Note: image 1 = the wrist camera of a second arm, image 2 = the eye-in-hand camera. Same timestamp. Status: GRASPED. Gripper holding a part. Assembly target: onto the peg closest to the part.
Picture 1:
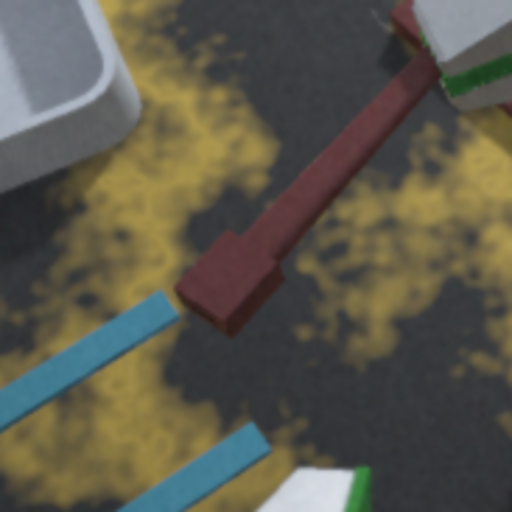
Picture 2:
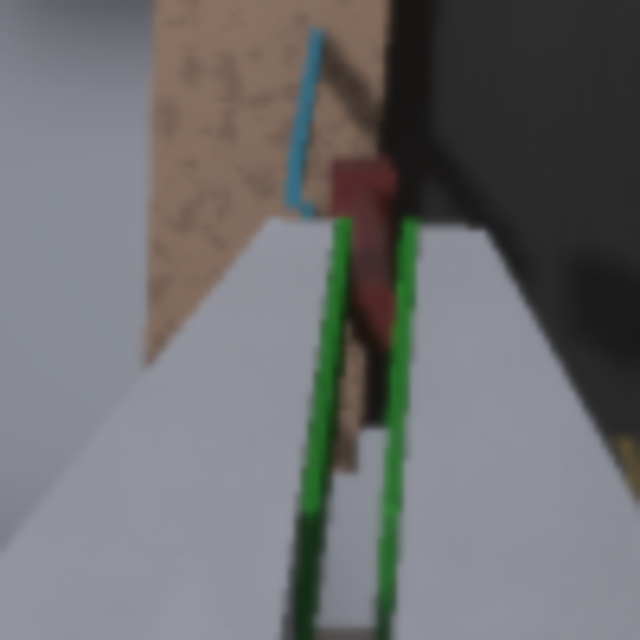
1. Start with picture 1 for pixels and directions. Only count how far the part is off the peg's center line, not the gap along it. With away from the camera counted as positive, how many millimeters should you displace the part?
-7 mm
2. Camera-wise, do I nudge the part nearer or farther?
nearer
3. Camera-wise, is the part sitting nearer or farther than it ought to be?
farther
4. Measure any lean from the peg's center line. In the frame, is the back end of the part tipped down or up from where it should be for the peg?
up
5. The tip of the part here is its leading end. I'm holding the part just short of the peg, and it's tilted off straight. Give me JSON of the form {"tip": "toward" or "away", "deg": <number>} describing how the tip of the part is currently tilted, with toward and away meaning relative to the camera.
{"tip": "toward", "deg": 10.9}
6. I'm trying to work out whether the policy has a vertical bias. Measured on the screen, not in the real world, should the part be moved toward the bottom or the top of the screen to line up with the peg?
Top
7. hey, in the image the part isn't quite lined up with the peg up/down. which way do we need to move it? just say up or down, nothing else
up
